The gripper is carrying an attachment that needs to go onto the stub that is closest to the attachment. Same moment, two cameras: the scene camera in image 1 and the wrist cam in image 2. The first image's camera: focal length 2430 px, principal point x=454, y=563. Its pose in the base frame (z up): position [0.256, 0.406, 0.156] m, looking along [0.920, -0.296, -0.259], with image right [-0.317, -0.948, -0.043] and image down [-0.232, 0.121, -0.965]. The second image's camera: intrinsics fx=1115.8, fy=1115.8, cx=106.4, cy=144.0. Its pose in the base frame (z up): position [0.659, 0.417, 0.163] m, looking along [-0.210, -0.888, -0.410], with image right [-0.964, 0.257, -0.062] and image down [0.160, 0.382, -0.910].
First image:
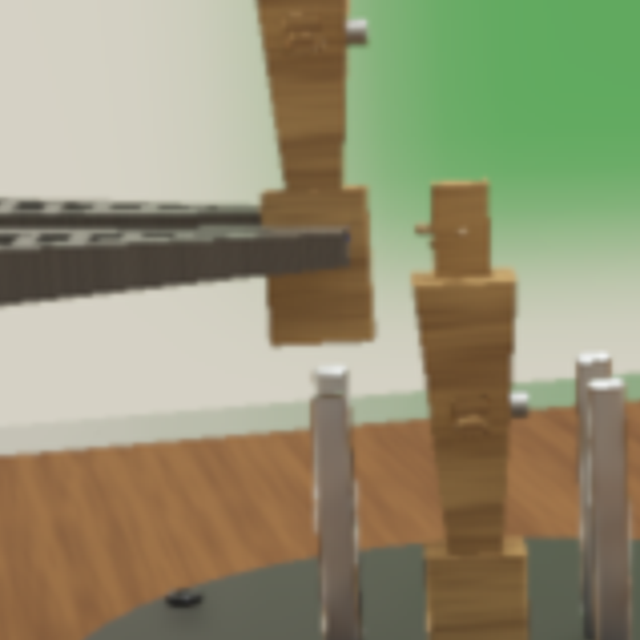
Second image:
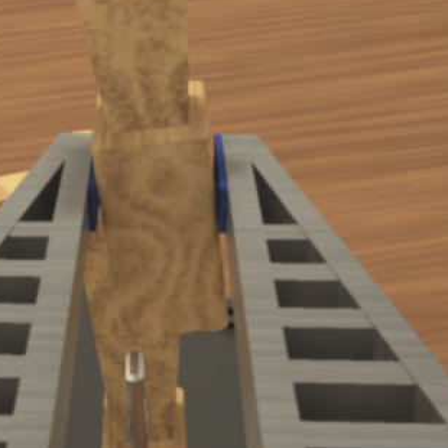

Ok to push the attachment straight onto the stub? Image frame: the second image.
No. Tilt the attachment's back end 4° to the right, pivoting on its leading end. Shift the attachment 5 mm to the left. Then push it straight on.
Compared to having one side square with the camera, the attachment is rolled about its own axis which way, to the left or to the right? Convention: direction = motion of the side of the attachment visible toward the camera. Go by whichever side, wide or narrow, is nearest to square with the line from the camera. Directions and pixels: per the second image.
Left
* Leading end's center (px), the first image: x=323, y=341
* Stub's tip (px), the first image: x=328, y=394
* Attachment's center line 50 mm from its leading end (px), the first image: x=304, y=19
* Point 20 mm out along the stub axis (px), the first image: x=321, y=271
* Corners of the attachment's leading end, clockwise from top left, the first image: x=273, y=340, x=376, y=335, x=374, y=342, x=268, y=347
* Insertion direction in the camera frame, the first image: [0.04, 0.97, 0.26]
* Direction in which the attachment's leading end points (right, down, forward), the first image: [0.05, 0.98, 0.19]
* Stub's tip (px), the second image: x=134, y=362
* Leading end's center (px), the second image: x=173, y=295
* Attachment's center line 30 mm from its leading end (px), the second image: x=143, y=62
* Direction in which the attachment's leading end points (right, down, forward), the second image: [0.13, 0.90, 0.41]
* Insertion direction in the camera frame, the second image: [0.06, 0.91, 0.41]
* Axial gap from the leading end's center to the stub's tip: 10 mm
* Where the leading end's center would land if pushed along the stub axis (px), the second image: x=176, y=361
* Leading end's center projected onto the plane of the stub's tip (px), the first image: x=326, y=400
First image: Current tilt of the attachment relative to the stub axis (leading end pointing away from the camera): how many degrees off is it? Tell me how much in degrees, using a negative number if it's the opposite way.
-4
